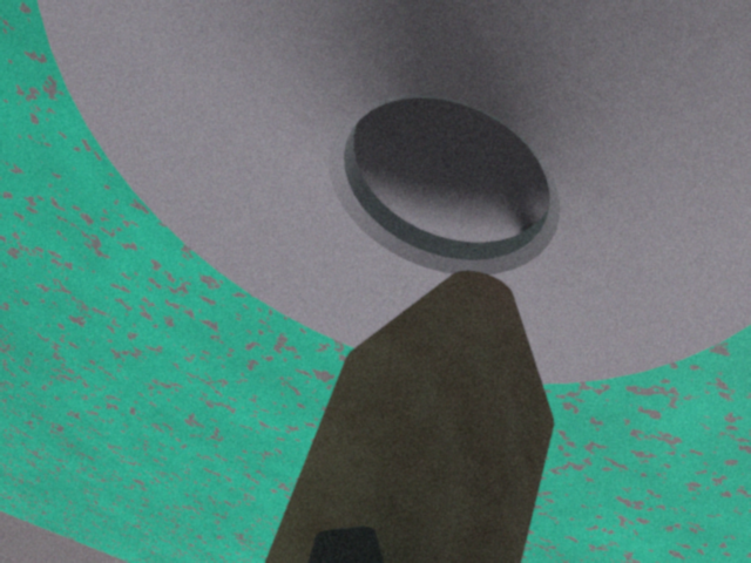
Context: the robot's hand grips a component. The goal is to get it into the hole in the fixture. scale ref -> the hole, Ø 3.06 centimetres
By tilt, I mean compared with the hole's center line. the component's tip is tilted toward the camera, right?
yes

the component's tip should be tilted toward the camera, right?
no

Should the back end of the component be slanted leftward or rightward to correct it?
It should be slanted leftward.

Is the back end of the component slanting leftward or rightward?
It slants rightward.

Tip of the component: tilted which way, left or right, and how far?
2° to the left

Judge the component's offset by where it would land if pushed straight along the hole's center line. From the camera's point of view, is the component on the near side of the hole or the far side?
The near side.

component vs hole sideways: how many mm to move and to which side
10 mm, left

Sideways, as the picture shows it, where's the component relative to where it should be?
Too far right
